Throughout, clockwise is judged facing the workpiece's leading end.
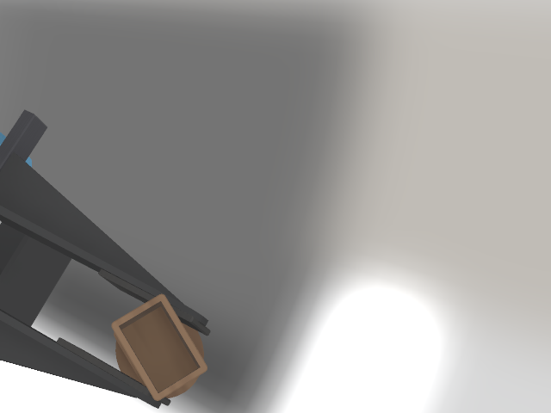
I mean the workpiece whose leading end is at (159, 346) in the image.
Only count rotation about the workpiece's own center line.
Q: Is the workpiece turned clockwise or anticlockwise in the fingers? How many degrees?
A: 29 degrees clockwise

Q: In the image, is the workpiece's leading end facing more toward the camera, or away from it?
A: Toward
